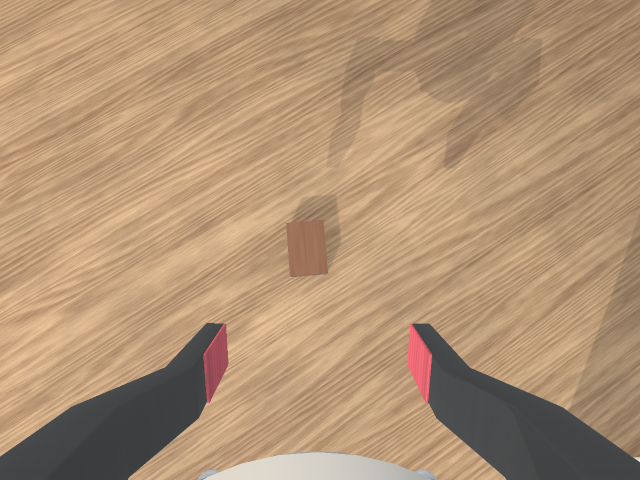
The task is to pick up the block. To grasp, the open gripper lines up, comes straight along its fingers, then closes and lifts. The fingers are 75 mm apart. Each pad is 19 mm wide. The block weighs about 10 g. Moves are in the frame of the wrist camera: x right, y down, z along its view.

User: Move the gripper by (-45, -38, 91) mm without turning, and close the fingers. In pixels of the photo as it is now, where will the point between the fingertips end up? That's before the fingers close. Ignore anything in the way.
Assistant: (256, 247)

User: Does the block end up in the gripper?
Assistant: No

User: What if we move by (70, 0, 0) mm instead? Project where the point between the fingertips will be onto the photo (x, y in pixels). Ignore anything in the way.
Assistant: (486, 344)

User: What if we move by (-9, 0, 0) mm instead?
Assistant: (295, 344)

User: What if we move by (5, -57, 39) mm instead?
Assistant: (328, 214)

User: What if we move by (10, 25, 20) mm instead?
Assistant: (338, 382)

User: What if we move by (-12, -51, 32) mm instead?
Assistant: (294, 224)

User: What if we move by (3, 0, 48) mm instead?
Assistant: (324, 315)

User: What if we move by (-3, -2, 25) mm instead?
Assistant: (311, 323)

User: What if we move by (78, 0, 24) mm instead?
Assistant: (476, 327)
